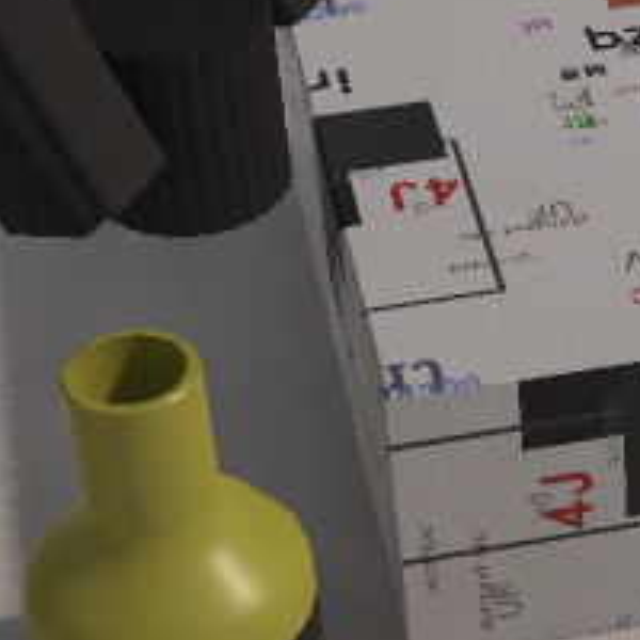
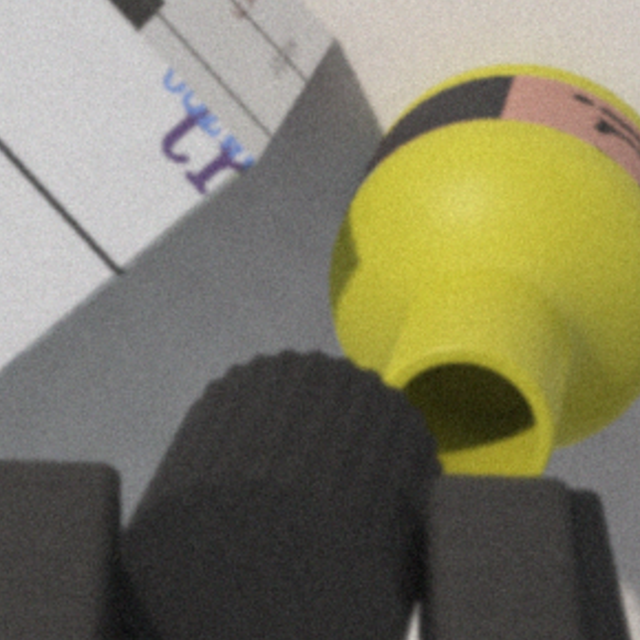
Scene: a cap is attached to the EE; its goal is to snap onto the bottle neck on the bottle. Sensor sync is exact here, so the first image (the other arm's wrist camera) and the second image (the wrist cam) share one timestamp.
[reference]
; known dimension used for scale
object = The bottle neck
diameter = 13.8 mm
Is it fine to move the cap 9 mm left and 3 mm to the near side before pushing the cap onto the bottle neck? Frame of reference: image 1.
Yes. It's already straight, so go ahead.
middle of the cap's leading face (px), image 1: (194, 182)
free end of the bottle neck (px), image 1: (129, 369)
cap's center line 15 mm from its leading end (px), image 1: (172, 42)
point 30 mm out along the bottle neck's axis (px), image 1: (80, 104)
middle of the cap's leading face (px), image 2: (309, 474)
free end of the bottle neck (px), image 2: (462, 430)
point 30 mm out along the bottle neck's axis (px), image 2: (407, 636)
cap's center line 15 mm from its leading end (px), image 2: (265, 584)
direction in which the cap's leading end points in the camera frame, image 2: [0.23, -0.30, 0.93]
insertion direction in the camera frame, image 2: [0.23, -0.30, 0.93]
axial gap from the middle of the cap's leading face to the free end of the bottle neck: 18 mm
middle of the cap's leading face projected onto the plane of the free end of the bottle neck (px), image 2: (352, 366)
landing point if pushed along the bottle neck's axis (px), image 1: (218, 336)
